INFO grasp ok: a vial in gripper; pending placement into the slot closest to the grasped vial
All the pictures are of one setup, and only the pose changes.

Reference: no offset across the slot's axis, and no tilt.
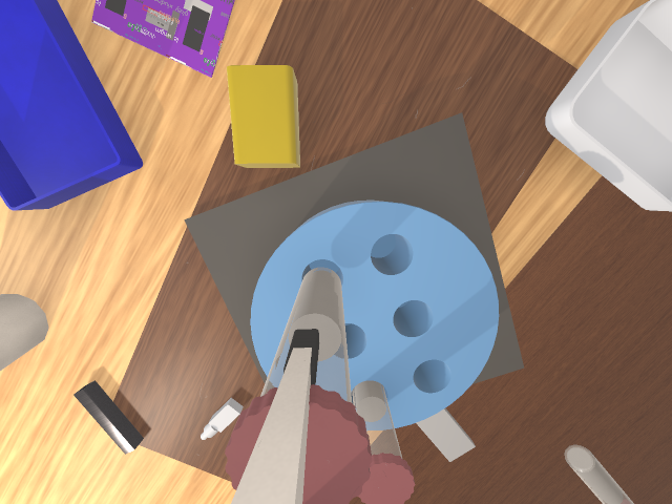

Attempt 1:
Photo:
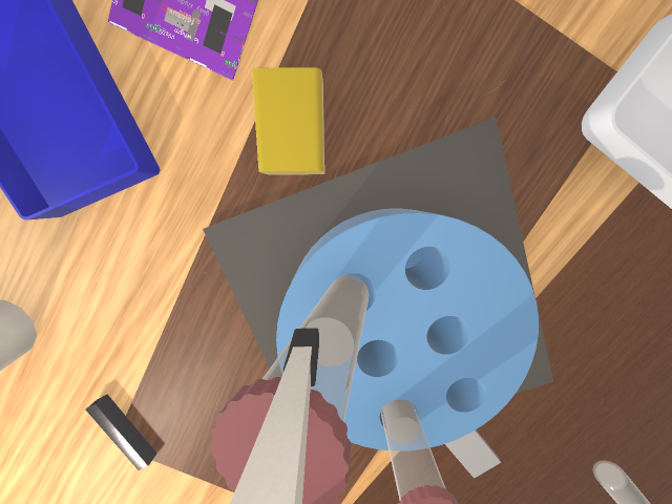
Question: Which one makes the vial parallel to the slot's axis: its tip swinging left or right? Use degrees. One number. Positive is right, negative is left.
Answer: -11
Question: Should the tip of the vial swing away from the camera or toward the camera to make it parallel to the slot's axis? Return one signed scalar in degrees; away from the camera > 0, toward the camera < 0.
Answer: -5
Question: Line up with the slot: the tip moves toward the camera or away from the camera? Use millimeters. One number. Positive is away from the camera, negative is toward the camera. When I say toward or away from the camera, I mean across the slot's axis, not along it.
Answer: 2.4
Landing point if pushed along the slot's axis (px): [348, 292]

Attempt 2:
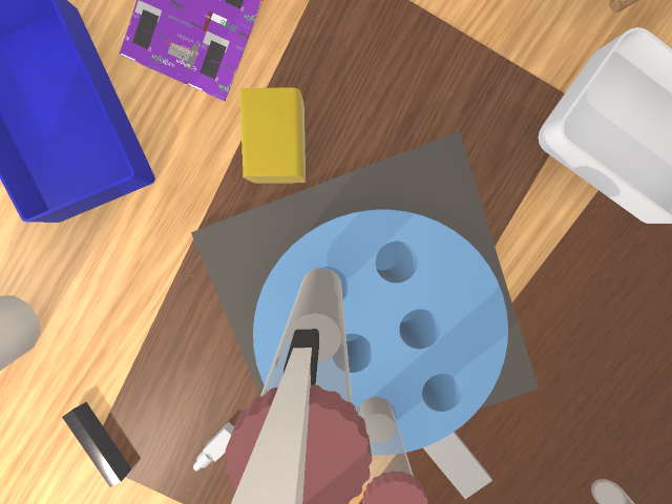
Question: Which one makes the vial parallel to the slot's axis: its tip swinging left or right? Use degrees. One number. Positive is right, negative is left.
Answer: 0
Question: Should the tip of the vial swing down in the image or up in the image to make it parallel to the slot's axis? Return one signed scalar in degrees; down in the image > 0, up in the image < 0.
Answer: 6
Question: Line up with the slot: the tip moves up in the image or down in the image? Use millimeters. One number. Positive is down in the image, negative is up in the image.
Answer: 4.1
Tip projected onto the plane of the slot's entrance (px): [322, 282]

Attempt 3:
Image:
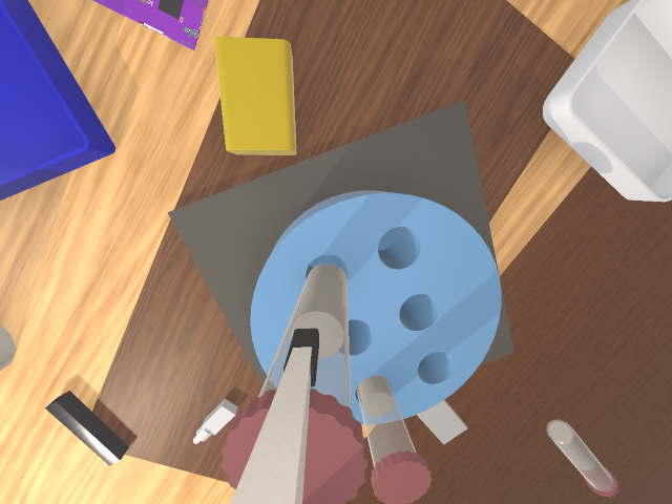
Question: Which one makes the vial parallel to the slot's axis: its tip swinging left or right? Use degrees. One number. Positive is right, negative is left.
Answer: -7
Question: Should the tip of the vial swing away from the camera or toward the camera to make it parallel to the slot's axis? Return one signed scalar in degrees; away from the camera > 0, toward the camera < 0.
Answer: -2
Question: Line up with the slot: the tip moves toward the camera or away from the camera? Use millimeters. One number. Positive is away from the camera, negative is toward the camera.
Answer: -2.3
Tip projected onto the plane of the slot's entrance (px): [326, 278]

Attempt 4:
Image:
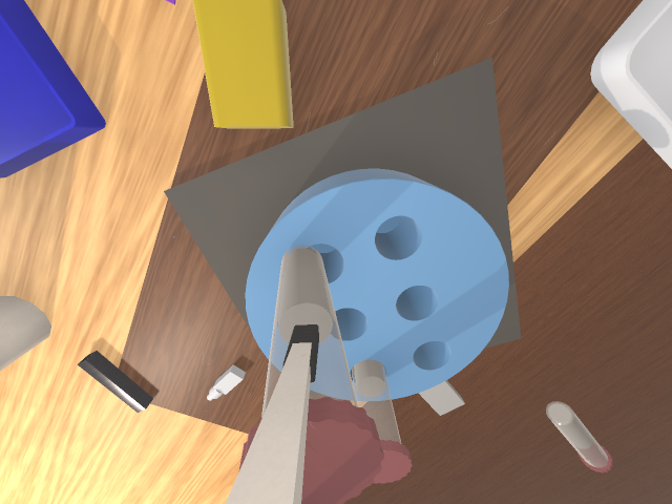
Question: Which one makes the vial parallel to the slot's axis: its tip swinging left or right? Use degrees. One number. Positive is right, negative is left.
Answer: 7
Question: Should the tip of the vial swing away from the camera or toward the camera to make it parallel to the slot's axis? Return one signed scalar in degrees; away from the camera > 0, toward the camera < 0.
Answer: -3
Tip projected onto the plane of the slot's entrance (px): [302, 262]

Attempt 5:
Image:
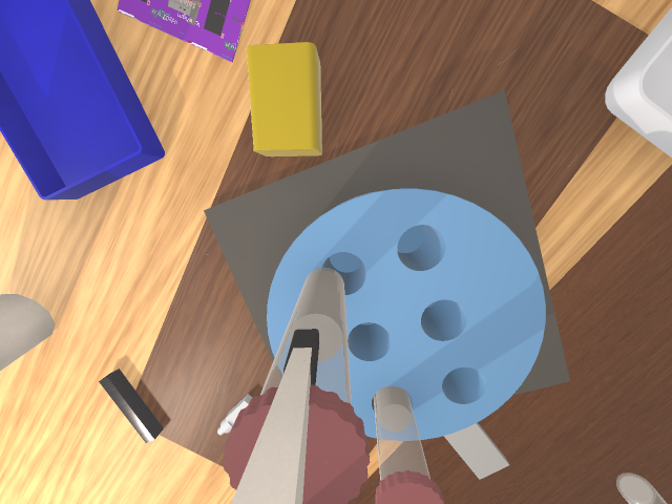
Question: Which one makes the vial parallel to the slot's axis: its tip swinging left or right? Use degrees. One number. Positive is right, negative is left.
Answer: 4
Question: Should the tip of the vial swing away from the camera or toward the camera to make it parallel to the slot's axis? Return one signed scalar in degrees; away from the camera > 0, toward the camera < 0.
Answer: -1
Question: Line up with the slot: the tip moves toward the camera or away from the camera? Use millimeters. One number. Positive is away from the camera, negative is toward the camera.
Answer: -12.2
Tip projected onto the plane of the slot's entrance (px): [324, 285]

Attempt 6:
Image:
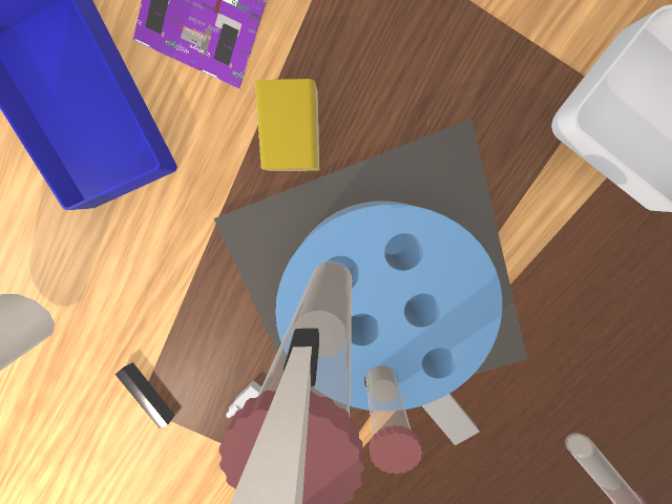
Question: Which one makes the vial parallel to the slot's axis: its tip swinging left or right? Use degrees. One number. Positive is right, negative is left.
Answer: -2
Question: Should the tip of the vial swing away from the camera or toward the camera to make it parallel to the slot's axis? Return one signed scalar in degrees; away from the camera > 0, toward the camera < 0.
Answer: 2
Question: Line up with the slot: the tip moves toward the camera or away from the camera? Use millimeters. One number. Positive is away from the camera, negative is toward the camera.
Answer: 7.8
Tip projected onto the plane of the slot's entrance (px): [333, 264]

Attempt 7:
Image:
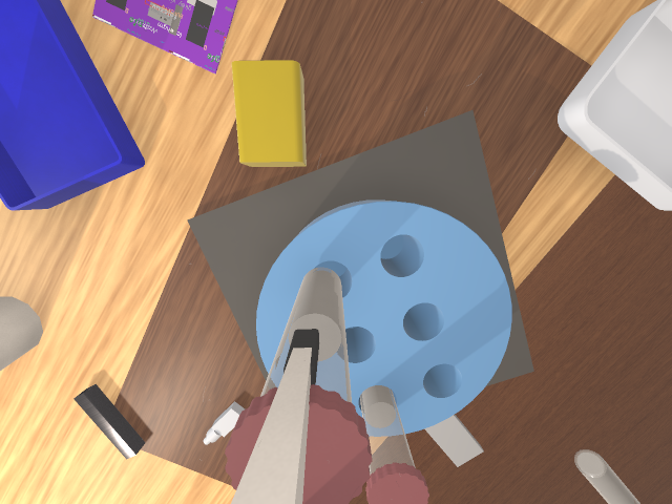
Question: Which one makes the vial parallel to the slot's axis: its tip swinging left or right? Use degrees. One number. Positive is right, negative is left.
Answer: 0
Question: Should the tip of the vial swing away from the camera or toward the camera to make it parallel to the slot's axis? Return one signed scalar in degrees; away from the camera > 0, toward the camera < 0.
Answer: 0
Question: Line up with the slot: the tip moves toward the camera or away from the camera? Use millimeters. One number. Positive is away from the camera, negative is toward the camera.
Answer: -0.9
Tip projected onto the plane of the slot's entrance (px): [322, 282]
